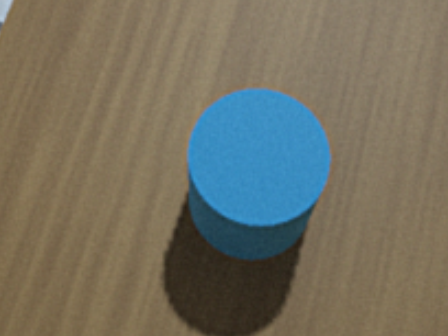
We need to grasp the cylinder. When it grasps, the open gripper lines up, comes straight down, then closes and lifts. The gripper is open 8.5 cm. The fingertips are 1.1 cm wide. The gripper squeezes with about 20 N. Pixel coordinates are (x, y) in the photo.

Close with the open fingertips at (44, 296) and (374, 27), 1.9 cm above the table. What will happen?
It's held firmly, and lifts cleanly.
